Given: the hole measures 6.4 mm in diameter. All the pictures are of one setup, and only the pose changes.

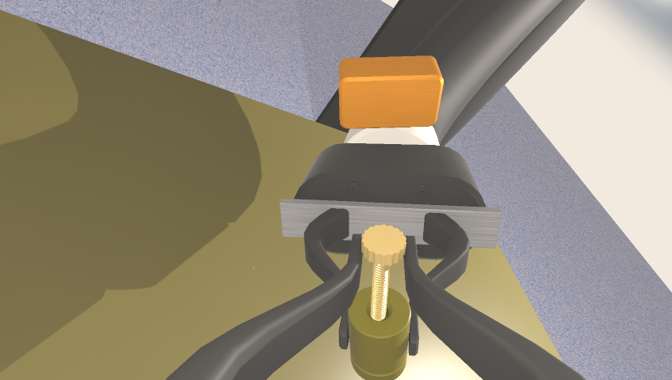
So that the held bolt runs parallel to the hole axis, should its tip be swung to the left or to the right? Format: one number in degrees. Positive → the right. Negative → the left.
2
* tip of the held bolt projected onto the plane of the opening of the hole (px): [378, 317]

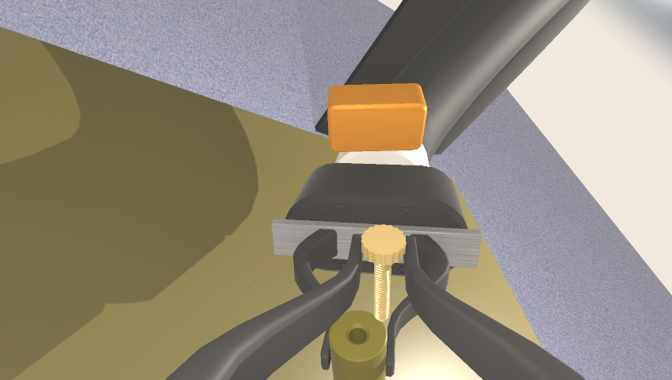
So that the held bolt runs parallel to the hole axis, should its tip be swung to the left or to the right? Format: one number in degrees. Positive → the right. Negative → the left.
0
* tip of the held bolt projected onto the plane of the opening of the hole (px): [380, 343]

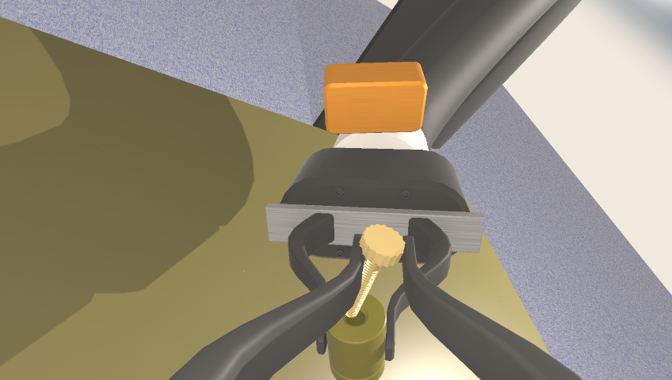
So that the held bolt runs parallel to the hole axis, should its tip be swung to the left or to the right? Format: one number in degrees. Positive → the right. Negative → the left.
18
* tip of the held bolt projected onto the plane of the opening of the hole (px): [350, 320]

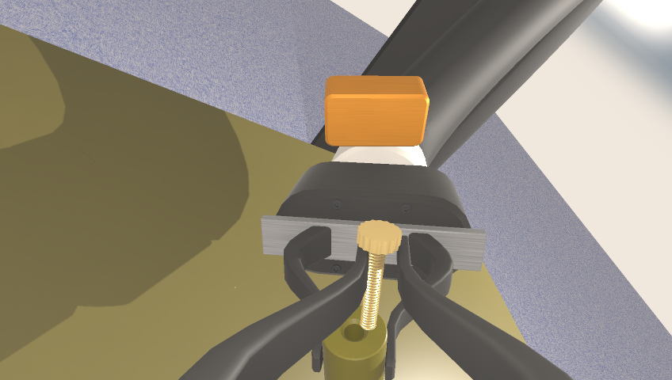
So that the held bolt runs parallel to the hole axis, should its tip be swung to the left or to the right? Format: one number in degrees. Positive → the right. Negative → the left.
4
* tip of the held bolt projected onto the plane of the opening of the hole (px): [367, 331]

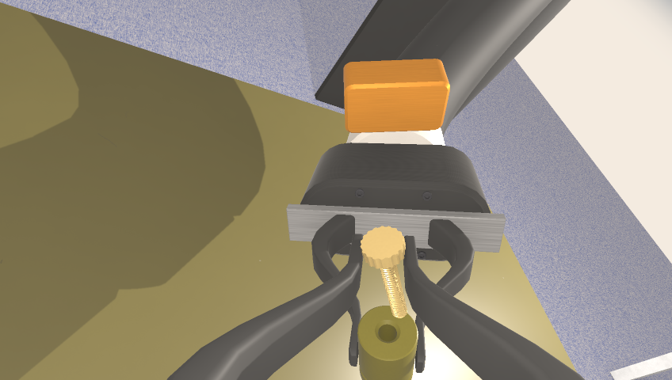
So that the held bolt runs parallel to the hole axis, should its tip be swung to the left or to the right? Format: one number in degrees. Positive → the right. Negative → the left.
-11
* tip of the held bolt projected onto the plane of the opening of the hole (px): [398, 330]

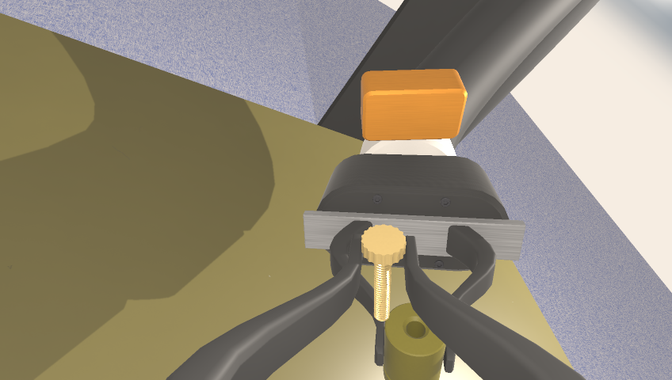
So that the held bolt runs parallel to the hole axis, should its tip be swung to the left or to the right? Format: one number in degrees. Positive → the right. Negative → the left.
0
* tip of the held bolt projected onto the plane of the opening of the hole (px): [381, 328]

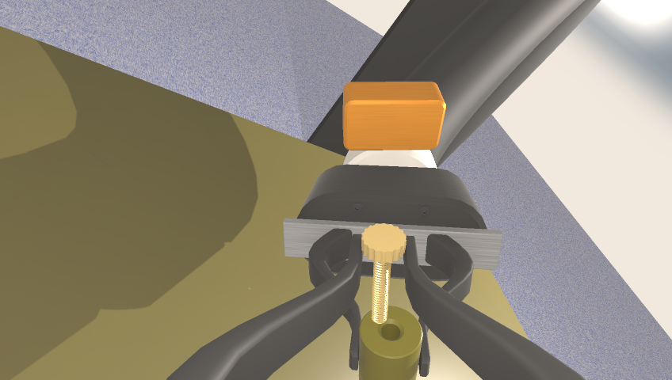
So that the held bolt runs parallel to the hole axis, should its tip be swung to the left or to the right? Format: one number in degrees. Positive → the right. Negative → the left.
0
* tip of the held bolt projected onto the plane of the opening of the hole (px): [378, 331]

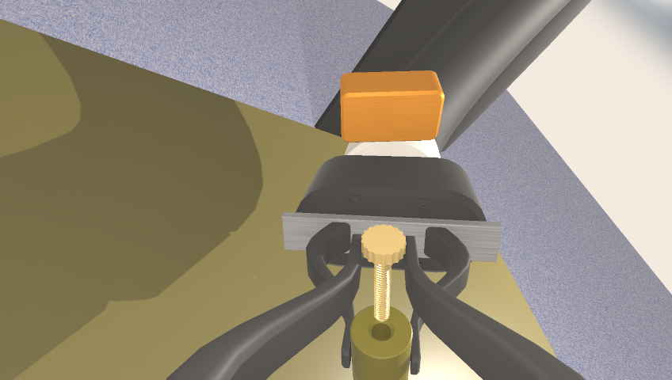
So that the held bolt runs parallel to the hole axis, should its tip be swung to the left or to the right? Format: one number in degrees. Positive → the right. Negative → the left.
0
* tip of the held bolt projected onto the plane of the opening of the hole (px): [381, 329]
